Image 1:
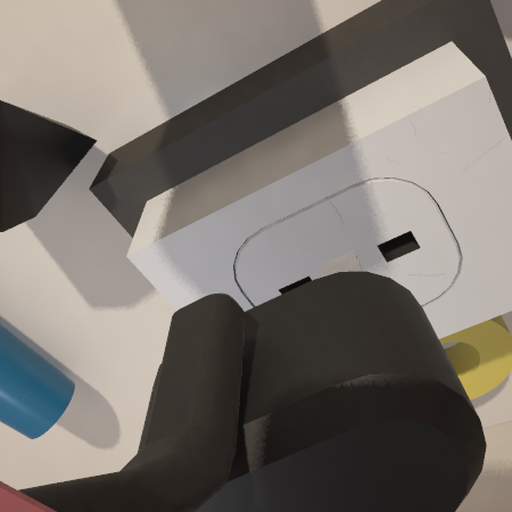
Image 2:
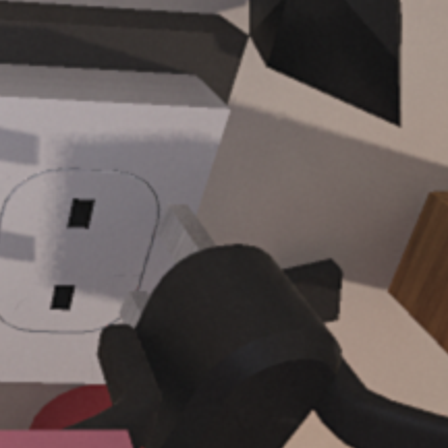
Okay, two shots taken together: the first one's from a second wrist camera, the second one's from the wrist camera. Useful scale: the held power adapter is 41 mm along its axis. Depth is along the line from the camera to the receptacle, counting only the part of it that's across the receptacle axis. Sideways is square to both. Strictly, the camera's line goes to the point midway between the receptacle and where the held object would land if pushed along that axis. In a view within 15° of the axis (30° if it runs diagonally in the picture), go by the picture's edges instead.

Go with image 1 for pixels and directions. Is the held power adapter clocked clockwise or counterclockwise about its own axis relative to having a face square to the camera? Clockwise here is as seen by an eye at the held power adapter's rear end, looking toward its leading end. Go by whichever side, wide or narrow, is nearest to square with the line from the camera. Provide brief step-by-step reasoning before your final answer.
Across its leading end, its midline runs from (210, 325) to (357, 257)
Square to the camera, that would run from (200, 301) to (364, 283)
So it's rolled about 21° counterclockwise
So: Counterclockwise
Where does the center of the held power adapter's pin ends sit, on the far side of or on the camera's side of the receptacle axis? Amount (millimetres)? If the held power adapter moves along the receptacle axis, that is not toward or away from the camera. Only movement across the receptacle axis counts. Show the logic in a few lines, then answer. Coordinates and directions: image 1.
Image 1: leading end at (282, 292), receptacle at (347, 269)
Image 2: leading end at (149, 260), receptacle at (71, 257)
Let g be the gap along the axis, d the offset away from image 1's camera, and s the offset to the right in image 1
s ≈ -12.3 mm
In image 1 it looks 2.1 mm out along the axis: 0.65 g + 0.75 d + 0.06 s = 2.1
In image 2 it looks 5.8 mm out along the axis: 0.58 g - 0.63 d + 0.52 s = 5.8
Solving: g = 12.9 mm, d = -7.4 mm
So: Camera's side, 7.4 mm
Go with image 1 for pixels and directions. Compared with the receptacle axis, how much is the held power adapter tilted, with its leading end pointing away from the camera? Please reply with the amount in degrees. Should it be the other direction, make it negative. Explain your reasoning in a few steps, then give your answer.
If it were straight, the held power adapter would be seen about 42° from end-on
It's seen about 33° from end-on
Its rear end leans 42 - 33 = 9° towards the camera, so its leading end points away from the camera
So: 9
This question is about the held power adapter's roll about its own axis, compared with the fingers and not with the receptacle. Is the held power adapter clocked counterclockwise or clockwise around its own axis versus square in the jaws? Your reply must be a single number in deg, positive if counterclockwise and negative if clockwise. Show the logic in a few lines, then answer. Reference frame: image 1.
Across its leading end, its midline runs from (210, 325) to (357, 257)
Square in the fingers, that would run from (217, 334) to (351, 248)
So it's rolled about 9° clockwise
So: -9
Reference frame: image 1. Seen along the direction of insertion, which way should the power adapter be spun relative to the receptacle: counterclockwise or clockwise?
It should be spun counterclockwise.
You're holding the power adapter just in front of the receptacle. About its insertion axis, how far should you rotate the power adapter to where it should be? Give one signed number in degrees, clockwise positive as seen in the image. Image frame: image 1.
-4°
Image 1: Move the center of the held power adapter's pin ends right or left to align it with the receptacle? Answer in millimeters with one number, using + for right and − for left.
12.3
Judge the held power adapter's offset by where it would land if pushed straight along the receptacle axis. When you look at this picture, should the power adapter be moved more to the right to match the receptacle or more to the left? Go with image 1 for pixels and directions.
right
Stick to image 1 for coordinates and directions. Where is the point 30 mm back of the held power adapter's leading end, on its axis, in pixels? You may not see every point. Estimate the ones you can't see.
(297, 430)
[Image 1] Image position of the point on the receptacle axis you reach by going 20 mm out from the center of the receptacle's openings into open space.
(361, 348)
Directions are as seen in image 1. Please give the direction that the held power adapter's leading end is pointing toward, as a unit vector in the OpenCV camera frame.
[-0.06, -0.34, 0.94]
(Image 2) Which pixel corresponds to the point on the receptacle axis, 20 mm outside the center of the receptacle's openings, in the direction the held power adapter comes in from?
(92, 313)
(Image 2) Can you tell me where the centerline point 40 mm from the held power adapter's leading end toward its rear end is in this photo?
(247, 424)
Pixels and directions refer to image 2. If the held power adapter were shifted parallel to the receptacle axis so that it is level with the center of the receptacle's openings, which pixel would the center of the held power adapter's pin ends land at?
(132, 226)
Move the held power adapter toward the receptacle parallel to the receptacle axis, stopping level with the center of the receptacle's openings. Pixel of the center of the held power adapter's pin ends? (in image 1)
(281, 245)
